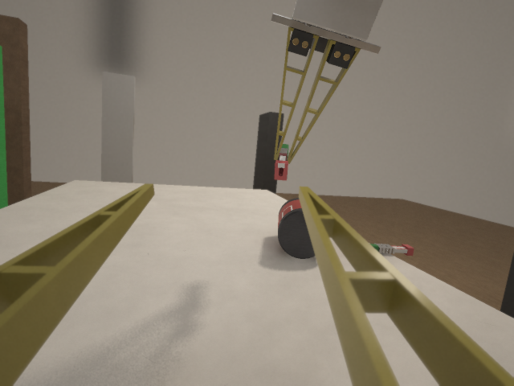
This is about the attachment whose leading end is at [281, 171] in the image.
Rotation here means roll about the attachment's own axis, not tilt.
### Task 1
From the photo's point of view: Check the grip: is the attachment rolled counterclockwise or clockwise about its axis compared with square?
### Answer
counterclockwise

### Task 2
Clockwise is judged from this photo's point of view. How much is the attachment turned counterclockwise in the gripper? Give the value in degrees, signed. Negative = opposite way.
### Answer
13
